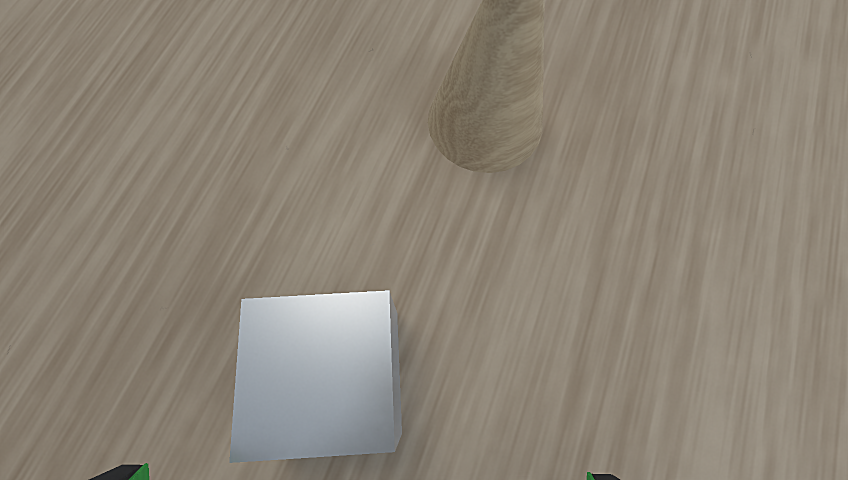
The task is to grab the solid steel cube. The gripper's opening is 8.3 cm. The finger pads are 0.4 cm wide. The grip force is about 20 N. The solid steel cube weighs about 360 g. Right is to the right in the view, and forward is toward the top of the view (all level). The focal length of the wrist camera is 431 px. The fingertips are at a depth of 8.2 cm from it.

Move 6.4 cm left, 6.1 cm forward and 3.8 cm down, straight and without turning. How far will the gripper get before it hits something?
About 5.9 cm

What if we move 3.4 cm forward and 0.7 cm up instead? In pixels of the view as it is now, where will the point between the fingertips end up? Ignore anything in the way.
(370, 292)

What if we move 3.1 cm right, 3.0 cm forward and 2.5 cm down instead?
(498, 331)

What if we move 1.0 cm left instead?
(313, 477)

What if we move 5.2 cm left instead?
(91, 477)

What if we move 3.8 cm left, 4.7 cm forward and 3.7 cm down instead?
(264, 279)

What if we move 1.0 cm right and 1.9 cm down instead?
(420, 459)
